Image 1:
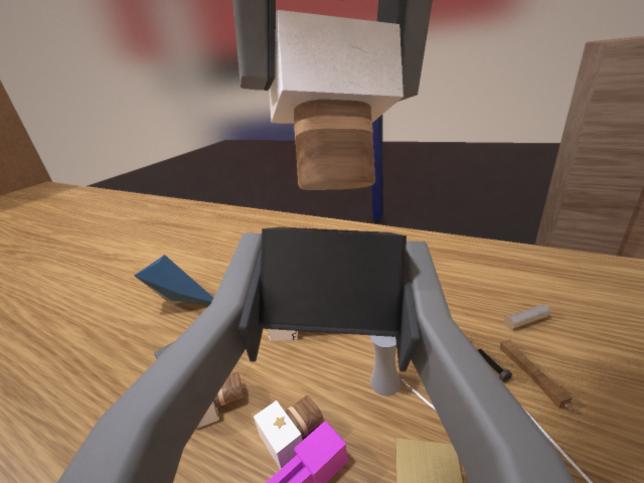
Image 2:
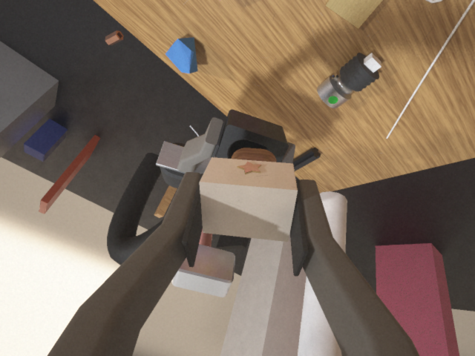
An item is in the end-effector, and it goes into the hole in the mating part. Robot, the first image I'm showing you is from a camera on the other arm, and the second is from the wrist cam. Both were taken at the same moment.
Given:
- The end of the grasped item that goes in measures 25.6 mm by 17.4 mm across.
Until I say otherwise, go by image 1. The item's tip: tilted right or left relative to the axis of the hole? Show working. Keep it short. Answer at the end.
Tip at (337, 186)
30 mm back along its center line: (331, 94)
If it were straight, that would be at (341, 92)
The difference has a component of 10.2 px left
At about 3.08 px/mm, that's 10.2 / 3.08 = 3.3 mm
Its tail end leans asin(3.3 / 30) = 6° that way, so its tip points right
=> right

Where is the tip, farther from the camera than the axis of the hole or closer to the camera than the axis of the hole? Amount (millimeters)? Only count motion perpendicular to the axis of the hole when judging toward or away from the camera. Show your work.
Image 1: tip at (337, 186), hole at (334, 230)
Image 2: tip at (253, 161), hole at (249, 156)
Let g be the gap along the axis, d the offset away from image 1's camera, and s the offset to the right in image 1
s ≈ 0.3 mm
In image 1 it looks 14.6 mm out along the axis: 1.0 g + 0.03 d = 14.6
In image 2 it looks 3.2 mm out along the axis: 0.49 g - 0.81 d + 0.32 s = 3.2
Solving: g = 14.5 mm, d = 4.9 mm
=> 4.9 mm farther

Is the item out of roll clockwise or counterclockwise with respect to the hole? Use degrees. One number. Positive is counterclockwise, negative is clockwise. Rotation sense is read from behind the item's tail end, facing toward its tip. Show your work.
Across its tip, its midline runs from (301, 187) to (370, 185)
Matched to the hole, that would run from (300, 188) to (373, 183)
So it's rolled about 18° counterclockwise
=> 18
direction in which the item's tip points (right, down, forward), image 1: [0.06, 1.00, 0.03]
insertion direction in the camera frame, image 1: [-0.05, 1.00, 0.06]
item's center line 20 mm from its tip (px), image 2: (251, 180)
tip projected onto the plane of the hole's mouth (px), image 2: (253, 149)
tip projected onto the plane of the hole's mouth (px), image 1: (334, 230)
